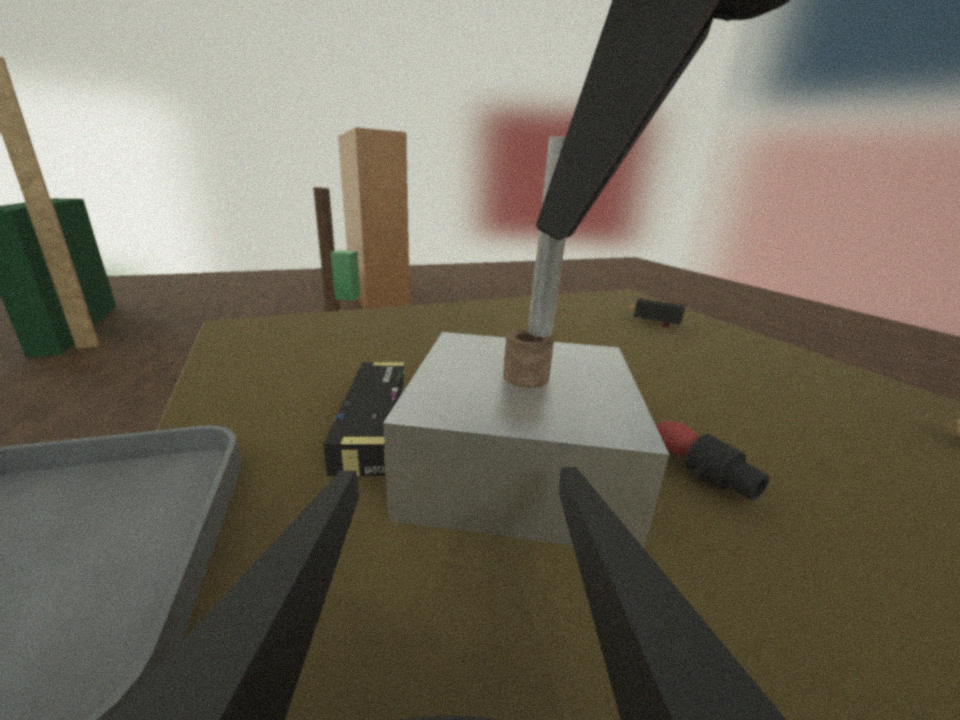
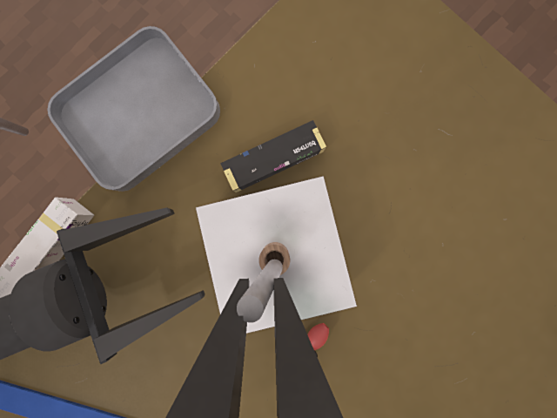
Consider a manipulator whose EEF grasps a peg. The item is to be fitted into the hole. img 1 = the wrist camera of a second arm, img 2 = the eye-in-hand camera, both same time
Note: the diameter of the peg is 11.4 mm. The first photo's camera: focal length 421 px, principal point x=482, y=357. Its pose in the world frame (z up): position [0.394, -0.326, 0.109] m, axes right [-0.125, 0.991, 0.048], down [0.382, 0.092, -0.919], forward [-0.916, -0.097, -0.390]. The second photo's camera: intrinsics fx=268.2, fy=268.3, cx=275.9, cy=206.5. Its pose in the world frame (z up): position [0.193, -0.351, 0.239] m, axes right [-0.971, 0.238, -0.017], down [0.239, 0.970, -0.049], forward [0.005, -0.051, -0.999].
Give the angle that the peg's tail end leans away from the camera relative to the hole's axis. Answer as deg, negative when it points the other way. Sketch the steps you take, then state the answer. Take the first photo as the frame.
If it were straight, the peg would be seen about 71° from end-on
It's seen about 65° from end-on
Its tail end leans 71 - 65 = 6° toward the camera, so its leading end points away from the camera
Answer: -6
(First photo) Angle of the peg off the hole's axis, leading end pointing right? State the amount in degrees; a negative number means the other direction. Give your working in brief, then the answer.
Leading end at x=540, y=331
50 mm back along its center line: x=554, y=221
If it were straight, that would be at x=551, y=219
The difference has a component of 2.2 px right
At about 2.44 px/mm, that's 2.2 / 2.44 = 0.9 mm
Its tail end leans asin(0.9 / 50) = 1° that way, so its leading end points left
Answer: -1
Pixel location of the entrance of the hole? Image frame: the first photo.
x=530, y=336
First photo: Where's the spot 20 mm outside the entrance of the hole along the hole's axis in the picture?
x=534, y=294
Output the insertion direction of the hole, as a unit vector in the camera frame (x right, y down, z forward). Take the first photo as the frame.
[-0.05, 0.92, 0.39]
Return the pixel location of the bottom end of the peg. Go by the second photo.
x=274, y=267
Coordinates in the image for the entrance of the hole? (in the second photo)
x=274, y=260
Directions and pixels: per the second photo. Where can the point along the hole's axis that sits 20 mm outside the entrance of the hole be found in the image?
x=273, y=264
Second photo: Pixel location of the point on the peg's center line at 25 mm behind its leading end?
x=269, y=275
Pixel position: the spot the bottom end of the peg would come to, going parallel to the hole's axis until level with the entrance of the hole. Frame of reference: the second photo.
x=274, y=266
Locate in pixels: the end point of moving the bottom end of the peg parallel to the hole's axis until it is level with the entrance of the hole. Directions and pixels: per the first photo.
x=539, y=337
